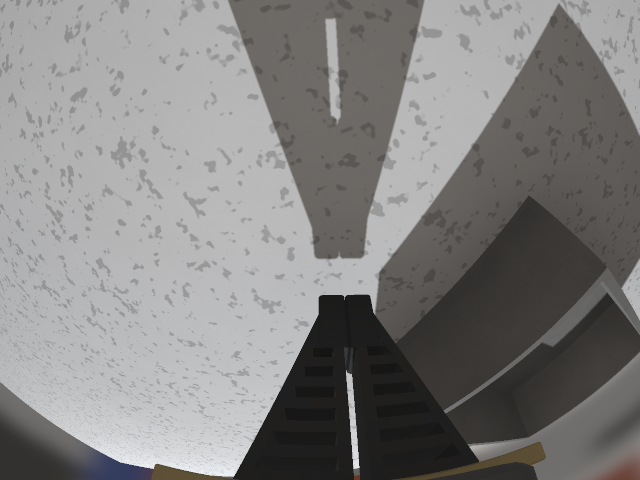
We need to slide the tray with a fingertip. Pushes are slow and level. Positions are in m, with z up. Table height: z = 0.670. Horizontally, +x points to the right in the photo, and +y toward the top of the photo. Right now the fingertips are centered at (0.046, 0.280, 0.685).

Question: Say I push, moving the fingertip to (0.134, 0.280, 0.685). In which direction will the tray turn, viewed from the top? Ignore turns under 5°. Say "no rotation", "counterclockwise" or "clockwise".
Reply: clockwise

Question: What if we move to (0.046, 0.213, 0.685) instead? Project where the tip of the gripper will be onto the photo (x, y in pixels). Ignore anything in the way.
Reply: (336, 390)
